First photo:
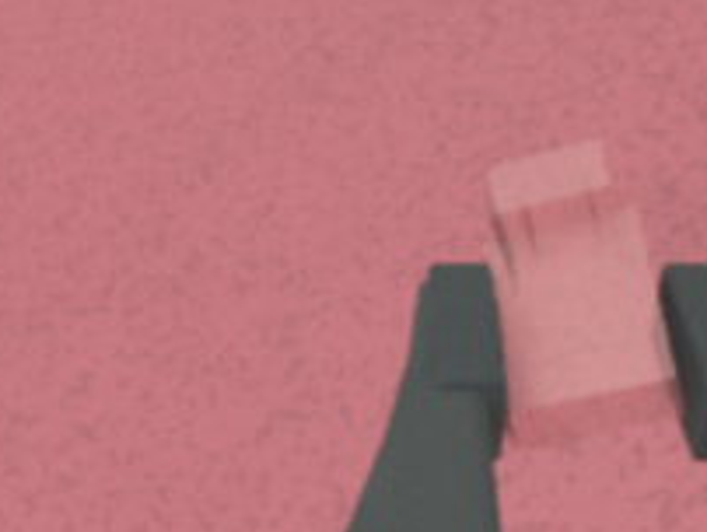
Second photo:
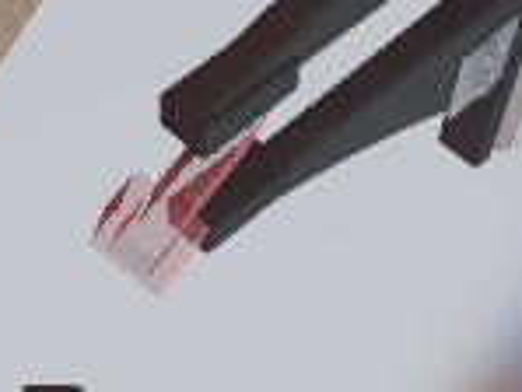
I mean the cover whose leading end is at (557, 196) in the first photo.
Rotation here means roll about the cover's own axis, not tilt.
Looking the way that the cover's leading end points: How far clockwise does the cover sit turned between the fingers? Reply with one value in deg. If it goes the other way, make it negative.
-19.9
